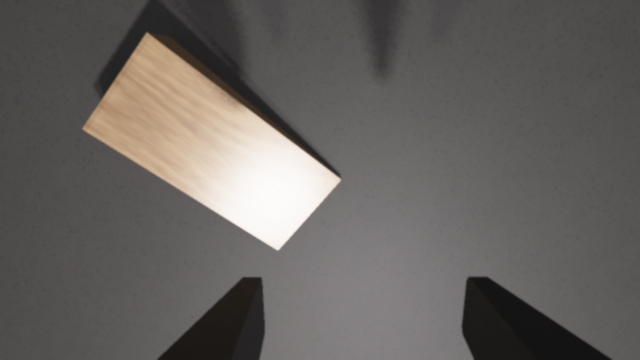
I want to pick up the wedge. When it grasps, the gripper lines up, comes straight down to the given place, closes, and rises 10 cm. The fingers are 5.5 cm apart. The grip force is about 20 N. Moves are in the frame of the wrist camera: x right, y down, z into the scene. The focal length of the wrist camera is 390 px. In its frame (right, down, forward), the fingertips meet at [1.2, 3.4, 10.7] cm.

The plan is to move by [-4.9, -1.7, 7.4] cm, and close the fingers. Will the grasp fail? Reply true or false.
true
